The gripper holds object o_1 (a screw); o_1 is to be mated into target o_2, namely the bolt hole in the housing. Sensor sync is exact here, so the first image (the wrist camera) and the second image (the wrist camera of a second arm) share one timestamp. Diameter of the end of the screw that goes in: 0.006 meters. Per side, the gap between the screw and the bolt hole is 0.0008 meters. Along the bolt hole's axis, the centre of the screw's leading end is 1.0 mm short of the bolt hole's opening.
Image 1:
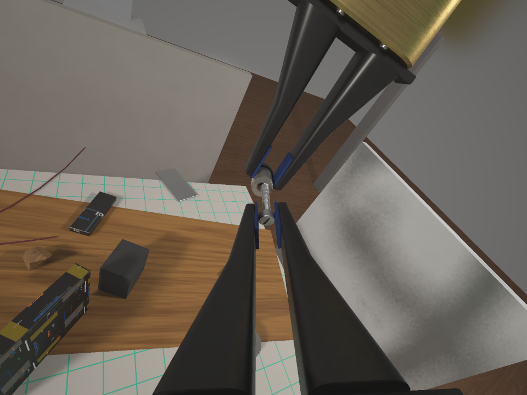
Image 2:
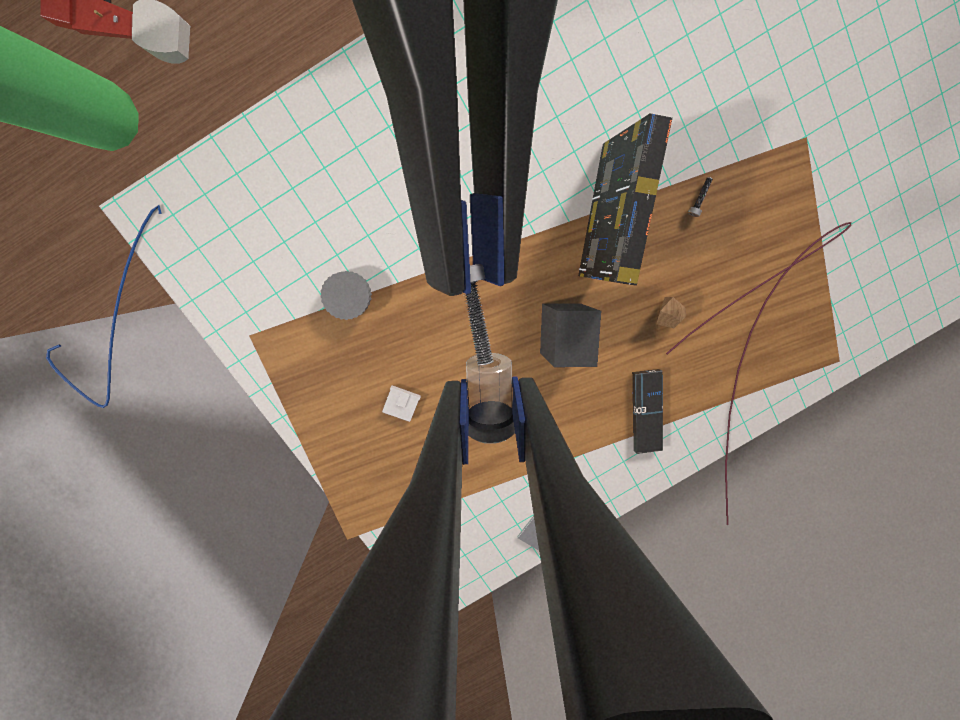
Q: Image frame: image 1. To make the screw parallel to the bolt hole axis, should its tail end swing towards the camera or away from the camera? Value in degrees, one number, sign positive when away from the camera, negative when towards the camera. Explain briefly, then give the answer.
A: Tip at (265, 185)
30 mm back along its center line: (266, 216)
If it were straight, that would be at (266, 205)
The difference has a component of 11.7 px away from the camera
At about 1.27 px/mm, that's 11.7 / 1.27 = 9.2 mm
Its tail end leans asin(9.2 / 30) = 18° that way, so its tip points towards the camera
=> -18
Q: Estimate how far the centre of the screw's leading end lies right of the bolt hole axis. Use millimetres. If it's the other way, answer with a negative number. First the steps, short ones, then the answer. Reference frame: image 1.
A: Tip at (265, 185), bolt hole at (262, 187)
Gap along the axis ≈ 1.0 mm
Pushed straight in, it lands at (265, 185)
Its miss has a component of 3.4 px right
Scale that way ≈ 1.3 px/mm
Offset = 3.4 / 1.3 = 2.6 mm
=> 2.6
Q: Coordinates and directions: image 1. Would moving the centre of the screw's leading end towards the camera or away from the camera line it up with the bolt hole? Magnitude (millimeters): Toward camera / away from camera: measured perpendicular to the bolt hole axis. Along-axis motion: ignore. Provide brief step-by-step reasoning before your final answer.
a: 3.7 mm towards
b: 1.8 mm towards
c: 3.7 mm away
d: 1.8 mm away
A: Image 1: tip at (265, 185), bolt hole at (262, 187)
Image 2: tip at (485, 363), bolt hole at (488, 362)
Let g be the gap along the axis, d the offset away from image 1's camera, and s the offset to the right in image 1
s ≈ 2.6 mm
In image 1 it looks -1.2 mm out along the axis: 0.44 g + 0.9 d - 0.01 s = -1.2
In image 2 it looks -0.4 mm out along the axis: 0.9 g + 0.35 d - 0.25 s = -0.4
Solving: g = 1.0 mm, d = -1.8 mm
=> d
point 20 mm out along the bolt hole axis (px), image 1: (262, 200)
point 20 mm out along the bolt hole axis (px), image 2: (486, 309)
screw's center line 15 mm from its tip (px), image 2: (477, 321)
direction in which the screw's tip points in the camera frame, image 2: [0.20, 0.97, 0.16]
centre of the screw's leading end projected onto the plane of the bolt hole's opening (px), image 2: (485, 365)
